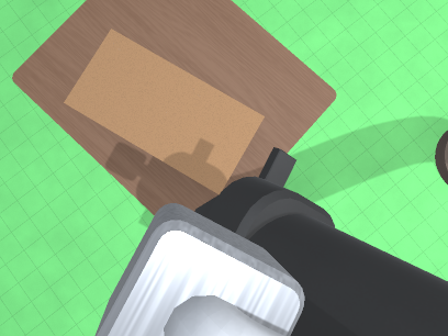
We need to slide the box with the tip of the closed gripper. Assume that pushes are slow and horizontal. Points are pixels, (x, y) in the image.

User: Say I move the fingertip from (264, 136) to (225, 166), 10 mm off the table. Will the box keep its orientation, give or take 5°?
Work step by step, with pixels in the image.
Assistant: In the image, it goes mostly left.
The center of mass is at (168, 117). Projected to the push's height, it's at (171, 122).
The push's line passes below the center of mass.
Pushing left, below the center of mass, turns it clockwise.
Answer: No.
